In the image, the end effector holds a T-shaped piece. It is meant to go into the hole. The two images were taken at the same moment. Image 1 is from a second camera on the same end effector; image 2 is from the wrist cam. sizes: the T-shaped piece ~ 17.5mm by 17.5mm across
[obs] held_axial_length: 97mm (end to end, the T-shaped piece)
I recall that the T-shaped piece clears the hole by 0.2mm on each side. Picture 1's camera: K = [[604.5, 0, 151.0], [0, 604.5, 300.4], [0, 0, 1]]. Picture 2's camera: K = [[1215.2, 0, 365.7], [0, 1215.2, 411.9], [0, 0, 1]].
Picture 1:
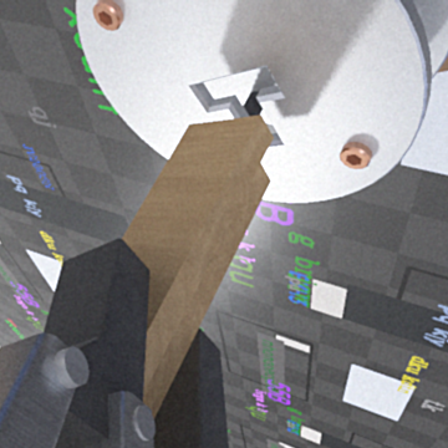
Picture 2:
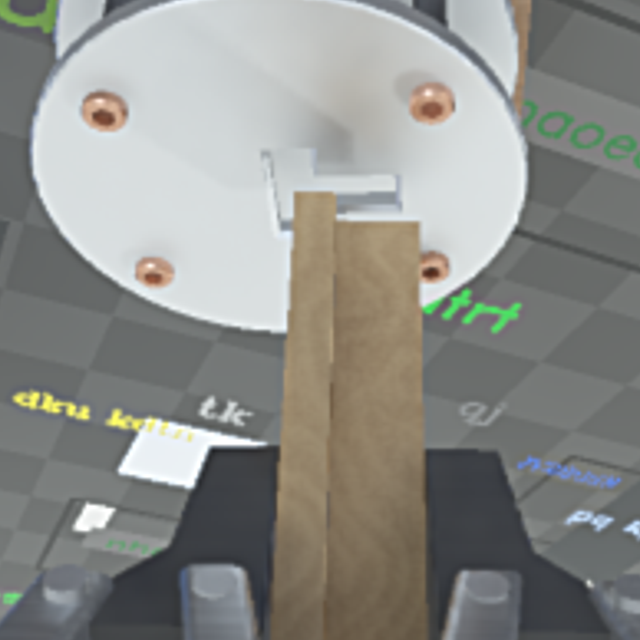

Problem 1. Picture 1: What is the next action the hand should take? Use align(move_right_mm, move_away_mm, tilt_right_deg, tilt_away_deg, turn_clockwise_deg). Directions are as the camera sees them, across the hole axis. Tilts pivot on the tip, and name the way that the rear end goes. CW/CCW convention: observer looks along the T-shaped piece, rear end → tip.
align(-2.7, -2.3, 0, 0, -4)
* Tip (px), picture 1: [242, 151]
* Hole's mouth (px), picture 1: [248, 113]
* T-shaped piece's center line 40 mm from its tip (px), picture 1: [156, 313]
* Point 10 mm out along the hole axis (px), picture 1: [228, 148]
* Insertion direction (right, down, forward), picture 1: [0.44, -0.82, 0.36]
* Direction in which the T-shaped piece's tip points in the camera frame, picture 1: [0.44, -0.82, 0.36]
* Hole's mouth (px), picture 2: [334, 195]
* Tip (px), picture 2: [357, 234]
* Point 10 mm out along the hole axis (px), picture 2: [332, 249]
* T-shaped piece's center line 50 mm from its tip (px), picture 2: [351, 553]
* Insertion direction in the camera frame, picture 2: [0.01, -0.85, 0.52]
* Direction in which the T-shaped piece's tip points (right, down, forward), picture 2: [0.01, -0.85, 0.52]
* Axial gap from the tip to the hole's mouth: 7.4 mm
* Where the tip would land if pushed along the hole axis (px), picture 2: [358, 194]
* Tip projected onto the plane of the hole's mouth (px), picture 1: [256, 126]
